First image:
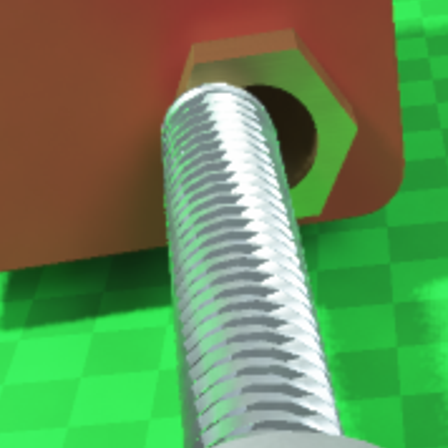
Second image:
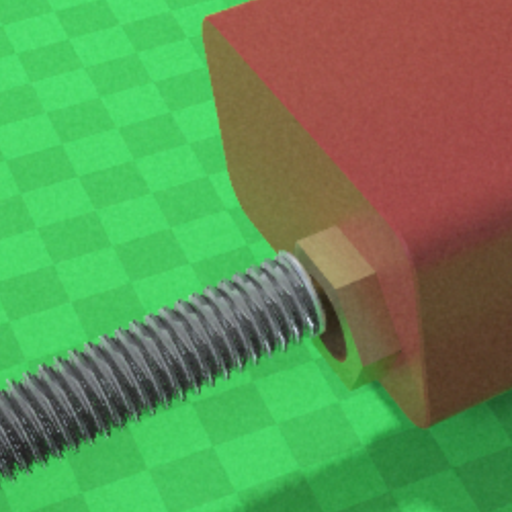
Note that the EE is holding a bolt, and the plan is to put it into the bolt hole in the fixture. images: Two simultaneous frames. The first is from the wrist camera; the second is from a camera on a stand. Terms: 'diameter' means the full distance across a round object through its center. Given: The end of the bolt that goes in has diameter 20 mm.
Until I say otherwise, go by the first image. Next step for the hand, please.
Tilt the bolt's back end 2.1 deg towards the camera, pivoting on its leading end. Move the bolt 0.7 cm right and 0.2 cm away from the camera. Then push it straight in.
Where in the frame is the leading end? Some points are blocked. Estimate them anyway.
(218, 137)
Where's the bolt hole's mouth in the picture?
(260, 143)
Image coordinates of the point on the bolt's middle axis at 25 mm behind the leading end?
(229, 210)
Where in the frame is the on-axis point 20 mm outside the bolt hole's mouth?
(268, 196)
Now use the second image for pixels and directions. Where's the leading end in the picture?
(304, 291)
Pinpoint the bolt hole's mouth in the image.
(323, 317)
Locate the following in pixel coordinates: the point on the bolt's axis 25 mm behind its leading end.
(199, 341)
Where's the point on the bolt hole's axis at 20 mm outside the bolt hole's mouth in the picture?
(238, 354)
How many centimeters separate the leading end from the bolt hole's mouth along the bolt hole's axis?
0.1 cm
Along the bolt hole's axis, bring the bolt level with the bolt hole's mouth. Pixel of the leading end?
(307, 290)
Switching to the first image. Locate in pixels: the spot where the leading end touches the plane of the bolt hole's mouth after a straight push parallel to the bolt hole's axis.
(218, 135)
